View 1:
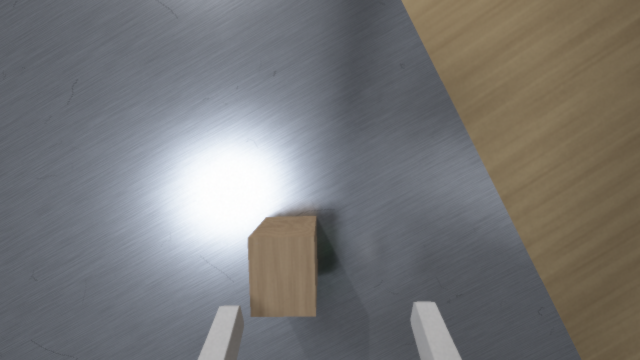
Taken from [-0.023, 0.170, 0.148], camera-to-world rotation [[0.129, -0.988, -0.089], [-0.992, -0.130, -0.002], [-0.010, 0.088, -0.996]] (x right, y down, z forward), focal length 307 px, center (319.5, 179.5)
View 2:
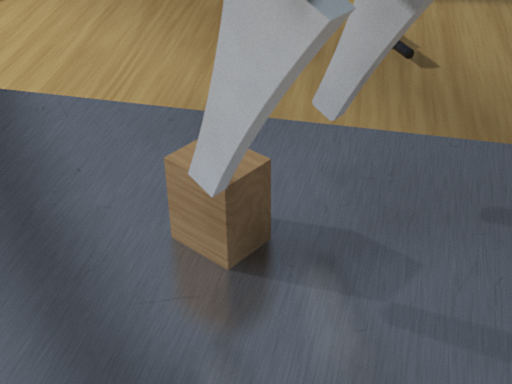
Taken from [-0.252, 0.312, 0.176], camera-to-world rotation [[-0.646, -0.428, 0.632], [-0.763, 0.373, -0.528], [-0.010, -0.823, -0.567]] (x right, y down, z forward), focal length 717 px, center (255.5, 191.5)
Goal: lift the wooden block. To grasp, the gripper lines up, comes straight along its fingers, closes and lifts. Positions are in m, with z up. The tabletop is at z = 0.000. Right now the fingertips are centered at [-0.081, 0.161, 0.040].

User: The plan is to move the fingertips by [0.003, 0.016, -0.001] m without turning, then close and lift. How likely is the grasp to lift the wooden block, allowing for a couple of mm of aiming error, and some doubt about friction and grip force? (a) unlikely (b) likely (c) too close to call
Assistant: c
